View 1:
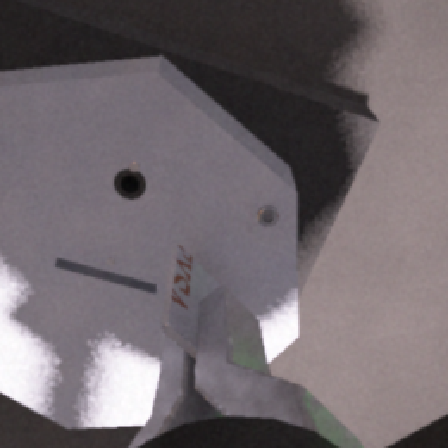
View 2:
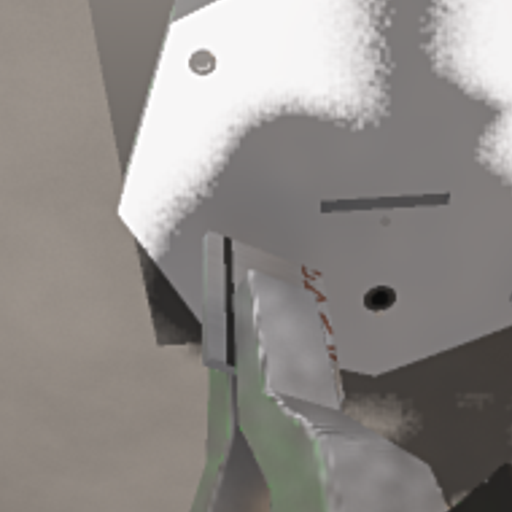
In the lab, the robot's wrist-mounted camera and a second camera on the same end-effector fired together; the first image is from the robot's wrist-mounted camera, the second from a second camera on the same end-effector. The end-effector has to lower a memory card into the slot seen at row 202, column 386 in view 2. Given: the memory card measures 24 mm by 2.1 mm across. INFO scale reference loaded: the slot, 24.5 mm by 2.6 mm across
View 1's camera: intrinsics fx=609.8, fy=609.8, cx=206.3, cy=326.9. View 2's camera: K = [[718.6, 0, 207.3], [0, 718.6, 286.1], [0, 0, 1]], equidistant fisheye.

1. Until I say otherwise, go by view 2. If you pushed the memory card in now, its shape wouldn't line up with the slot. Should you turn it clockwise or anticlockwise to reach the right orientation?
Turn it anticlockwise.
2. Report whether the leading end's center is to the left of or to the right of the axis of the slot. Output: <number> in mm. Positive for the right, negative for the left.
-24.4
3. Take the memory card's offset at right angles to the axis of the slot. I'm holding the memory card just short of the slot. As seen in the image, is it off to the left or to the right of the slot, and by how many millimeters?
To the left, 24.4 mm
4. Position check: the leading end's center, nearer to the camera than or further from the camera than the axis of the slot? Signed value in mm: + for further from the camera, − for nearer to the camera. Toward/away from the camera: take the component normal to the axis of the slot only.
4.1
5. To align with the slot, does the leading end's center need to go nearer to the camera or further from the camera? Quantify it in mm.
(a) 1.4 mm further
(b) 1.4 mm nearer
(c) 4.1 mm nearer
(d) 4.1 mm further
c
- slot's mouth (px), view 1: (107, 276)
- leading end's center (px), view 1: (211, 281)
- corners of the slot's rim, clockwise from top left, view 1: (56, 257), (158, 285), (155, 294), (54, 266)
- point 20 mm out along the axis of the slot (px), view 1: (92, 323)
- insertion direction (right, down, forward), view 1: [0.02, -0.56, 0.83]
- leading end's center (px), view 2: (263, 255)
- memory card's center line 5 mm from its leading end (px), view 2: (265, 272)
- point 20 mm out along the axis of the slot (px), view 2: (408, 271)
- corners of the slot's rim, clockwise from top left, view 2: (320, 201), (449, 193), (448, 204), (320, 212)
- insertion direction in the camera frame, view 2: [0.01, -0.65, 0.76]
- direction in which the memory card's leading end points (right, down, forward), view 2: [0.00, -0.65, 0.76]
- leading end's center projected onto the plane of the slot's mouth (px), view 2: (263, 245)
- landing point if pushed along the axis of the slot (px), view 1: (211, 274)
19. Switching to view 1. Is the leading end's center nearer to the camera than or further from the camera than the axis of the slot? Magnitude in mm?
5.1 mm nearer
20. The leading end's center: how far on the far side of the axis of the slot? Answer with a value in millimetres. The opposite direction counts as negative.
-5.1
